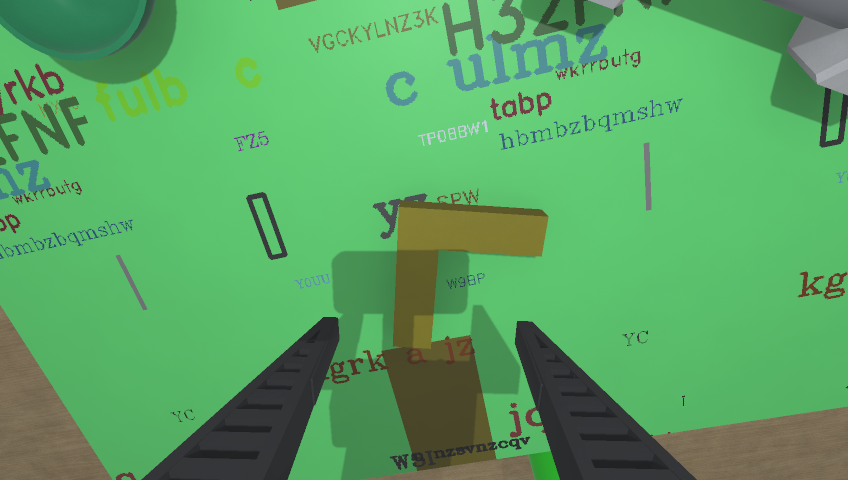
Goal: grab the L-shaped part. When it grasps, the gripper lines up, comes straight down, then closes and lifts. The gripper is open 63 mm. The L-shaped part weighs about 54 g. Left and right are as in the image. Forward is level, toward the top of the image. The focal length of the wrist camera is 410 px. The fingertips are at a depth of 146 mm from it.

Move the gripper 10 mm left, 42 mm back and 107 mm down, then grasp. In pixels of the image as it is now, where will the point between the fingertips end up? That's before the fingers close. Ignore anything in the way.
(413, 295)

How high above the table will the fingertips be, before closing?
9 mm

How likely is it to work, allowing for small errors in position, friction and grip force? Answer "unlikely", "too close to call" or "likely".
likely

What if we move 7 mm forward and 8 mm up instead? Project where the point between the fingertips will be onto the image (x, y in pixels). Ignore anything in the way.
(426, 325)

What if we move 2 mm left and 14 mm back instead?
(422, 362)
